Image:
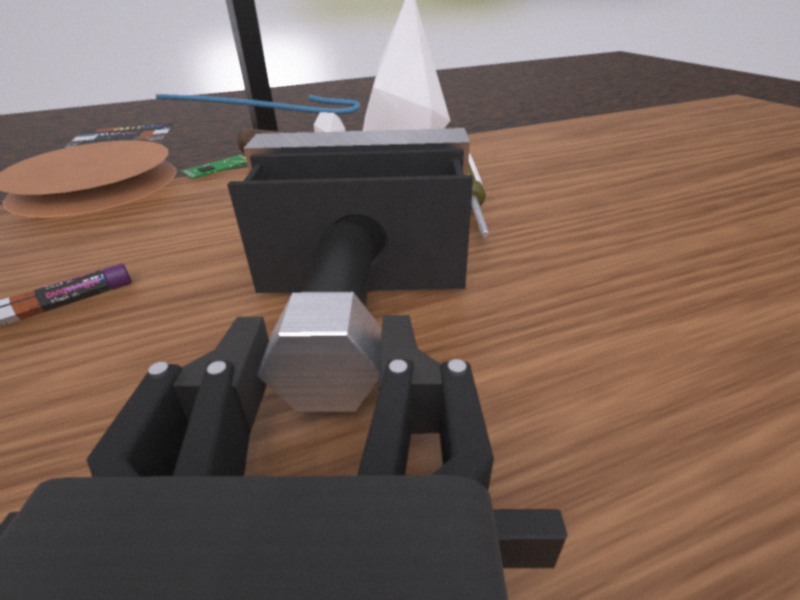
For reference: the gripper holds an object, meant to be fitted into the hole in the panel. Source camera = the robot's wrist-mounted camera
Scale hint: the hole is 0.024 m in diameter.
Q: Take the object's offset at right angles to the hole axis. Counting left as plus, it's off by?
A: 4.6 mm

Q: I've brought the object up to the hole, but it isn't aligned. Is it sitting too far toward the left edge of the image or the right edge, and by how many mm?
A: The left edge, 4.6 mm

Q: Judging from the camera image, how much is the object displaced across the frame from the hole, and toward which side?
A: 4.6 mm toward the left

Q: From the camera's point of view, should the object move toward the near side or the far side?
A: Toward the near side.
